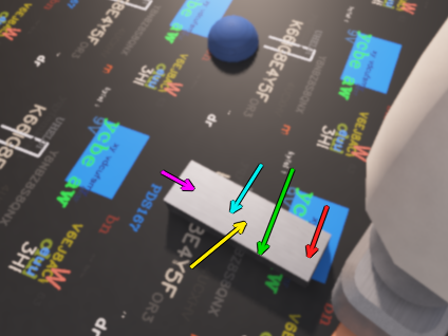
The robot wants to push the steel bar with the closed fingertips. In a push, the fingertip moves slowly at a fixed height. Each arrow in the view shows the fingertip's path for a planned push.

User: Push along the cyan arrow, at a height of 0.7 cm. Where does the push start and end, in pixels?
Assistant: From (260, 165) to (232, 211)

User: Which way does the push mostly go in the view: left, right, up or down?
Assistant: down

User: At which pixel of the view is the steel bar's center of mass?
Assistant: (246, 221)

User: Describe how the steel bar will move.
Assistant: It slides, and turns counterclockwise by about 25° (seen from above).
